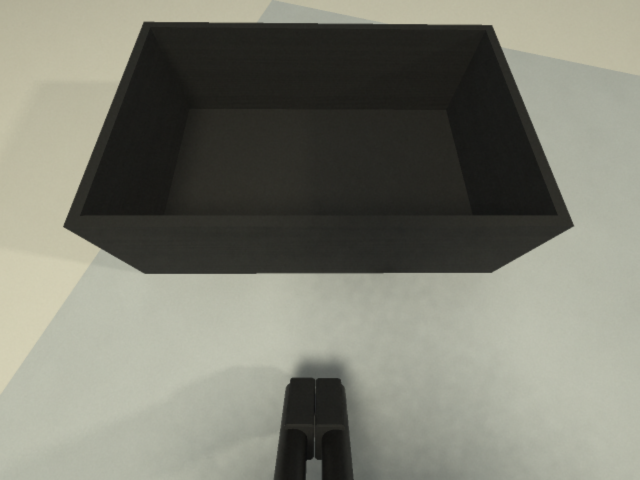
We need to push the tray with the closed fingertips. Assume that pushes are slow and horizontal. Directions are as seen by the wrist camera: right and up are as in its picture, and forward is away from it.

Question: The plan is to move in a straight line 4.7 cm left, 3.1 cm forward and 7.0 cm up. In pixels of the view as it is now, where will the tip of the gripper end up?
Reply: [217, 215]

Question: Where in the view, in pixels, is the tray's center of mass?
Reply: [319, 158]

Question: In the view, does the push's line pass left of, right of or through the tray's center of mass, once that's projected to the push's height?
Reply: Left of it

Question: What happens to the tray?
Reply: It slides, and turns clockwise by about 20° (seen from above).
